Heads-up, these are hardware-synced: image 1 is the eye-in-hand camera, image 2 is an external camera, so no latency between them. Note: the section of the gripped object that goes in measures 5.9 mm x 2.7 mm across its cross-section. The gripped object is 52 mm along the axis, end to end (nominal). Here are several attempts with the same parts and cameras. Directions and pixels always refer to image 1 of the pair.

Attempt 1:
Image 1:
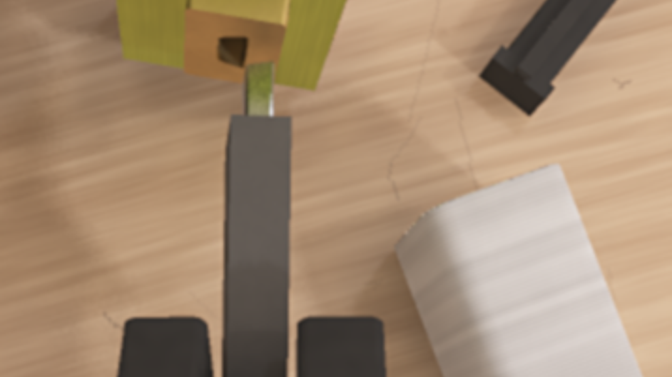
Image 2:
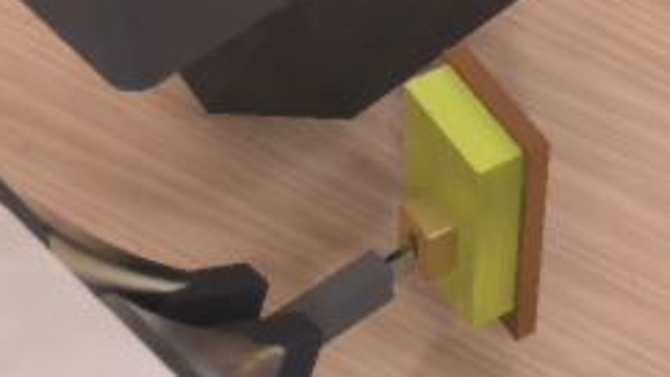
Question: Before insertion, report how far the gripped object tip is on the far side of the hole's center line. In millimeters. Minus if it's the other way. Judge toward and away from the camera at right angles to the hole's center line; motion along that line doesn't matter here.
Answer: -1.2

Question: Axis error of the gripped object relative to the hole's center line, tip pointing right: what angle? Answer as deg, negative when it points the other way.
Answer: -8.0
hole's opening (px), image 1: [231, 51]
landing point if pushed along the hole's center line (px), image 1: [261, 49]

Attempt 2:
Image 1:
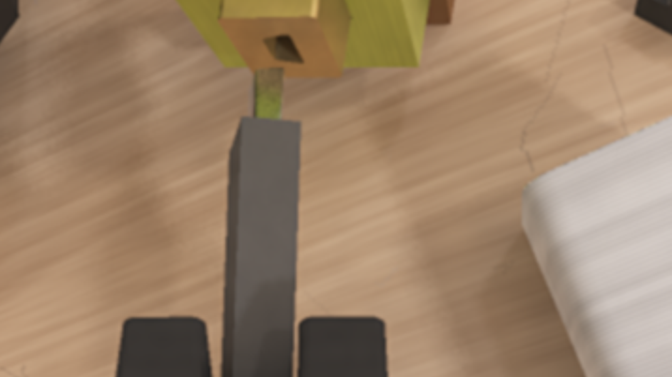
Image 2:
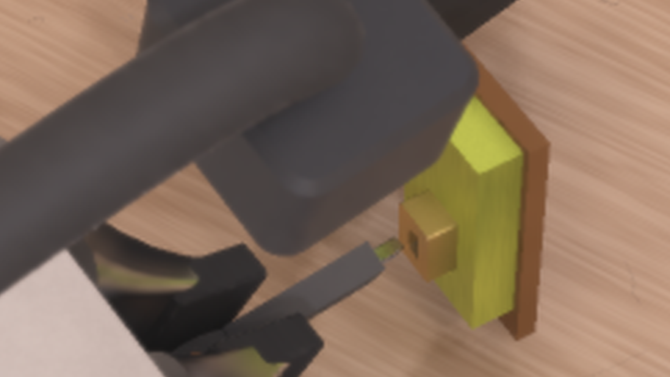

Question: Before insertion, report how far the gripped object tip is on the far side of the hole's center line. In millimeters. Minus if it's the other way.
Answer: +1.2

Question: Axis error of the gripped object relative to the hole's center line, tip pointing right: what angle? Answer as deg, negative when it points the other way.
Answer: -6.6
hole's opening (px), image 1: [282, 49]
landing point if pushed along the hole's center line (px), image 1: [269, 53]

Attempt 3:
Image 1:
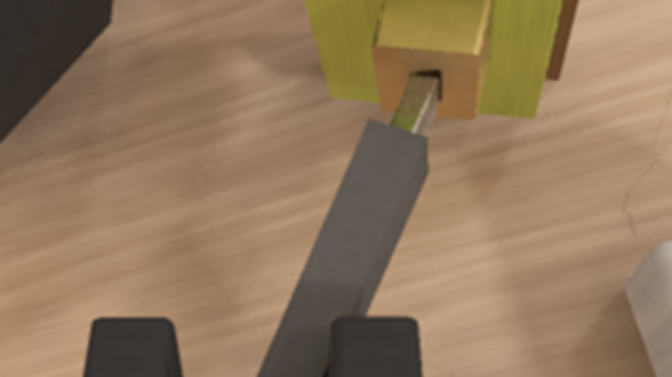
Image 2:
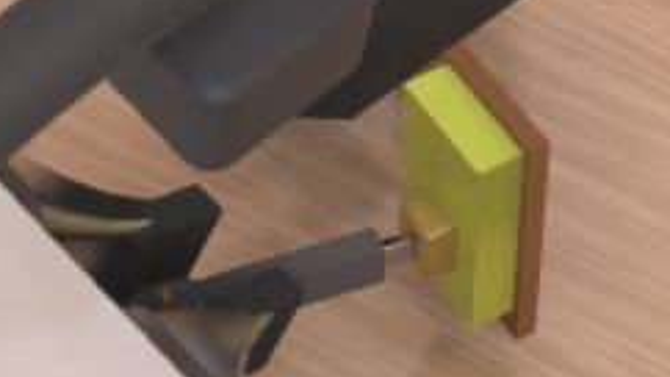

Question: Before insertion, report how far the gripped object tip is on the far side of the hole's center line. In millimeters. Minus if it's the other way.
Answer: 0.0

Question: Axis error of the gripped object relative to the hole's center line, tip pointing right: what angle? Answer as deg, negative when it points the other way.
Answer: +10.5
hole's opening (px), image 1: [425, 84]
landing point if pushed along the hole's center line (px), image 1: [426, 84]
